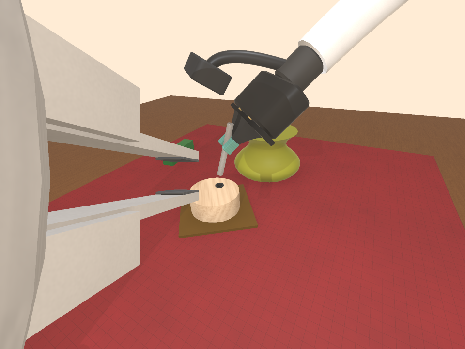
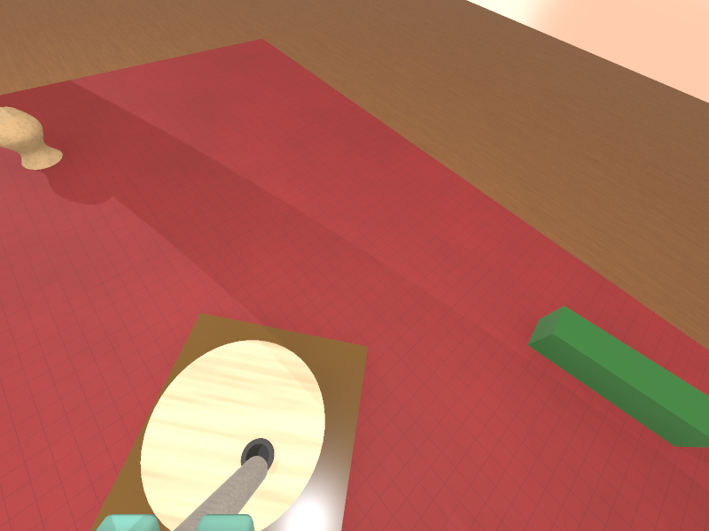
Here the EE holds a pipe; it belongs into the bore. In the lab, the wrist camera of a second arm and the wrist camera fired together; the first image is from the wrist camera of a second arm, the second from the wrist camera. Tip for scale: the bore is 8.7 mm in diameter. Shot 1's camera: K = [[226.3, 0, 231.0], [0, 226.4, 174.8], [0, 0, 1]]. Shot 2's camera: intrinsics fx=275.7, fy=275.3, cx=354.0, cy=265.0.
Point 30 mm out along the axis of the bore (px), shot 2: (237, 463)
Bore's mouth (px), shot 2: (257, 456)
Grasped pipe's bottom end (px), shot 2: (255, 470)
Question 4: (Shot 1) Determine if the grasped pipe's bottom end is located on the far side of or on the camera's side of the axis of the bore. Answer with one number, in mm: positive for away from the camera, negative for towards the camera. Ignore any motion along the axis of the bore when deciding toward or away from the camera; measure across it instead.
3.5
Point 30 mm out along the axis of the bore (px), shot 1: (217, 166)
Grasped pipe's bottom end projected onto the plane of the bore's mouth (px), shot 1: (220, 183)
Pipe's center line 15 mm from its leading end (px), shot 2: (237, 490)
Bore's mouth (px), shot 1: (219, 184)
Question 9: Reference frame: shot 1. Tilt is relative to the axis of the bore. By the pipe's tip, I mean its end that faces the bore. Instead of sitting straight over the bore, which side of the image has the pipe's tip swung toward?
Left
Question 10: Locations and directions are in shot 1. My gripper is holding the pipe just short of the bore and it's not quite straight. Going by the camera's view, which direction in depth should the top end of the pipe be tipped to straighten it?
Away from the camera
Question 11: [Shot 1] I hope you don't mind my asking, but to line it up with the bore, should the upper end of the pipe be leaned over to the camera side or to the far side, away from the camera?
Far side
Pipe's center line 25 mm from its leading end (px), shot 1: (223, 158)
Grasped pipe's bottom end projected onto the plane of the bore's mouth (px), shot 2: (263, 465)
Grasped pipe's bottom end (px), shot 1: (220, 174)
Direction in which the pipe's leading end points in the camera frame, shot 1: [-0.20, 0.84, 0.51]
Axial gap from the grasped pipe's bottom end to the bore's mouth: 15.5 mm
